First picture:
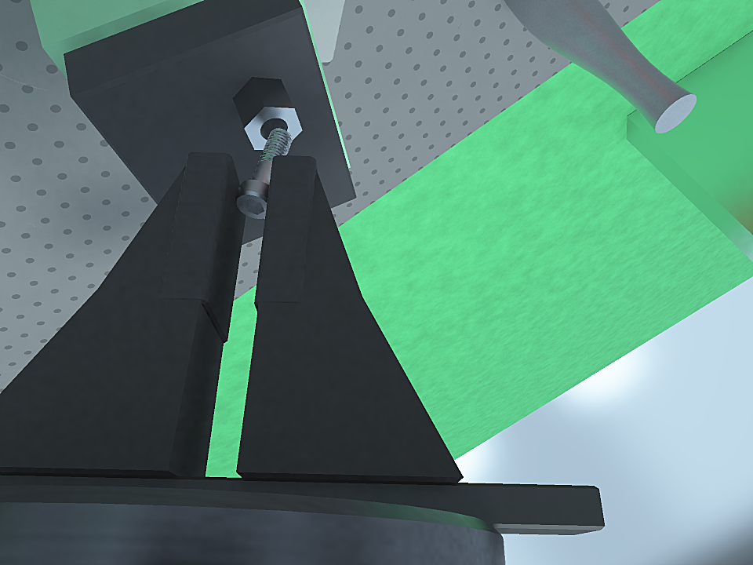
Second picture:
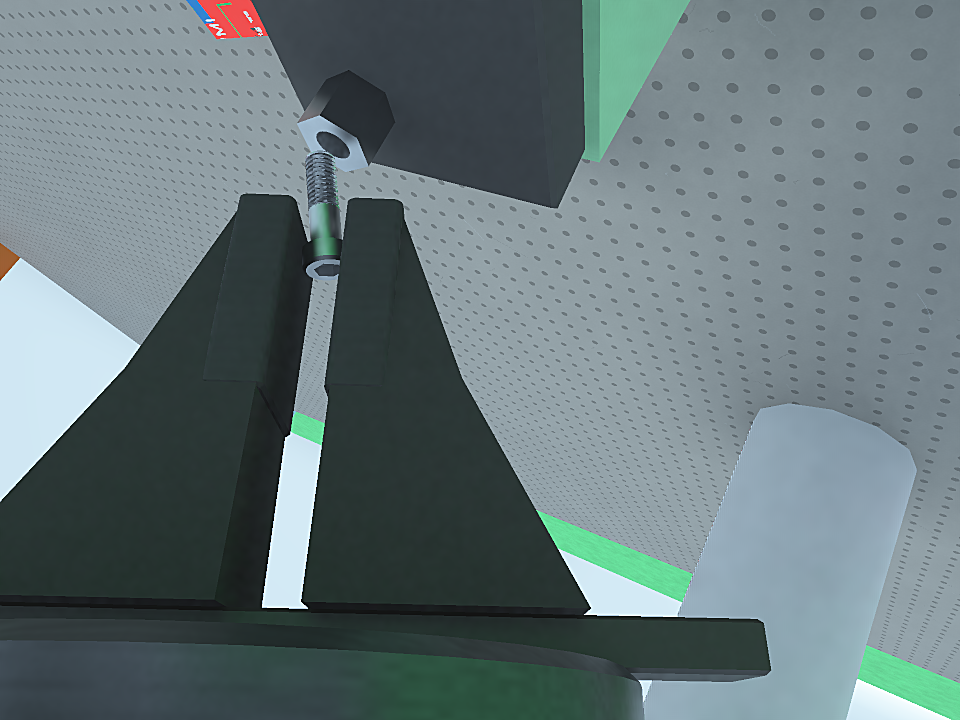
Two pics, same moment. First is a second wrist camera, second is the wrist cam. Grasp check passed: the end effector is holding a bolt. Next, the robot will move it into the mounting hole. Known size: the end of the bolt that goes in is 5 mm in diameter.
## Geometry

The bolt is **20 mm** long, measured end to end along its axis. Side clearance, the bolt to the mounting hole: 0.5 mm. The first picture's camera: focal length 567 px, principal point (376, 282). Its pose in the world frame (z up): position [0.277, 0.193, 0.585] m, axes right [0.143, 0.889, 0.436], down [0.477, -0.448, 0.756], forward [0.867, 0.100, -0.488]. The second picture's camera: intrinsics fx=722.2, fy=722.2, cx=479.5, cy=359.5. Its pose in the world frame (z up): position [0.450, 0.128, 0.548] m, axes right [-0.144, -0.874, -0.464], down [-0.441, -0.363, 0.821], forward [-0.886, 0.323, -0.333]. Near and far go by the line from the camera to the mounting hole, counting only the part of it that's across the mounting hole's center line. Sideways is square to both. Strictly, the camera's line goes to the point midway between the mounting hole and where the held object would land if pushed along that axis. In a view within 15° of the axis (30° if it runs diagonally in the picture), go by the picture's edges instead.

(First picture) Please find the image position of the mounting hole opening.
(274, 129)
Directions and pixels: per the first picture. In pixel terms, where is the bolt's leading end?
(281, 136)
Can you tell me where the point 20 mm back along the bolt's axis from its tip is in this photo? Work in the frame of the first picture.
(254, 205)
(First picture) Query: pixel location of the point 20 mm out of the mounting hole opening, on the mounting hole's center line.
(302, 195)
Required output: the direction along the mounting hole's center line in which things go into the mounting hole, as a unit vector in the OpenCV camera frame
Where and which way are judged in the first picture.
[-0.37, -0.79, 0.49]
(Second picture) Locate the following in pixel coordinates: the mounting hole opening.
(333, 145)
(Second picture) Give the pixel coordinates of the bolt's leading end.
(320, 159)
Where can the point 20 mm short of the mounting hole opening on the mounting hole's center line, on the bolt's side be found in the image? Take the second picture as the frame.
(272, 241)
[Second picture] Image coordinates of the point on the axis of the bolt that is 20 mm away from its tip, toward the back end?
(328, 268)
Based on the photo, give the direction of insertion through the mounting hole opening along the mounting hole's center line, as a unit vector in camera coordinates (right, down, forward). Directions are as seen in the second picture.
[0.40, -0.85, 0.36]
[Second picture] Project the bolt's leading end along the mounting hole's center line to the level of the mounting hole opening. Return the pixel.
(329, 145)
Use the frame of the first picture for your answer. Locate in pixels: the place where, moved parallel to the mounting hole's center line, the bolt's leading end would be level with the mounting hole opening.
(277, 127)
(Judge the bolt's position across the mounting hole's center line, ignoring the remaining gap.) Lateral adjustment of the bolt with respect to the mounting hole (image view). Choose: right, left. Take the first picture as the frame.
Left
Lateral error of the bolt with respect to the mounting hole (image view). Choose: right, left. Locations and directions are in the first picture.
Right
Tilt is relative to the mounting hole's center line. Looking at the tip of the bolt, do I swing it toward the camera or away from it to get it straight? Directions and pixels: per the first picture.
Toward
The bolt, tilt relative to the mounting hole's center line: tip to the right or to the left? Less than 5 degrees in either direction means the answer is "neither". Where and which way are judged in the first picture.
right
